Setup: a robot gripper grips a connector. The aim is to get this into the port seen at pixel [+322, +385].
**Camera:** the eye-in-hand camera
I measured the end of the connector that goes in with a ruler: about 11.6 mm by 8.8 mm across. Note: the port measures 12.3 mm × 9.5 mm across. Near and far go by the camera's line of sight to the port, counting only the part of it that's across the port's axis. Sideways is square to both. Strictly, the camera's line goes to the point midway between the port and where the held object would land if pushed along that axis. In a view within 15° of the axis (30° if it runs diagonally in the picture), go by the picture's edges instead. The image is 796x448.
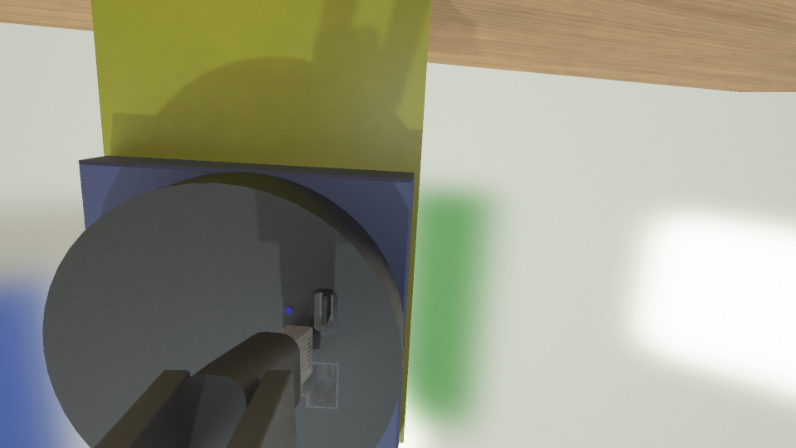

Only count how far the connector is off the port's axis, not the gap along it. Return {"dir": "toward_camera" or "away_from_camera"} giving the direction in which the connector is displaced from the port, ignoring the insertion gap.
{"dir": "toward_camera"}
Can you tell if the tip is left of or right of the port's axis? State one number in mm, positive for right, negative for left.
-8.5
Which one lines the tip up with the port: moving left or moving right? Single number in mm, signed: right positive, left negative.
+8.5
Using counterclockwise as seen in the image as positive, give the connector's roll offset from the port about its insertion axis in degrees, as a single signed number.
3
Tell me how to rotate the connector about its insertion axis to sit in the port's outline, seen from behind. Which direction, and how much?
Clockwise, 3 degrees
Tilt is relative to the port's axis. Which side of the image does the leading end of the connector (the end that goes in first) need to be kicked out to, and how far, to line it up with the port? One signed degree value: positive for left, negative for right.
12°
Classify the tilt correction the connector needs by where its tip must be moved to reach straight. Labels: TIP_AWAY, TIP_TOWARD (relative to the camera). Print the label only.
TIP_TOWARD
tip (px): (300, 348)
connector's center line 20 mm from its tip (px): (263, 380)
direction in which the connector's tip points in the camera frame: [0.18, -0.09, 0.98]
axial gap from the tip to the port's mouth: 3.3 mm
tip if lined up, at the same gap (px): (320, 392)
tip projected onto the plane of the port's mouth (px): (303, 342)
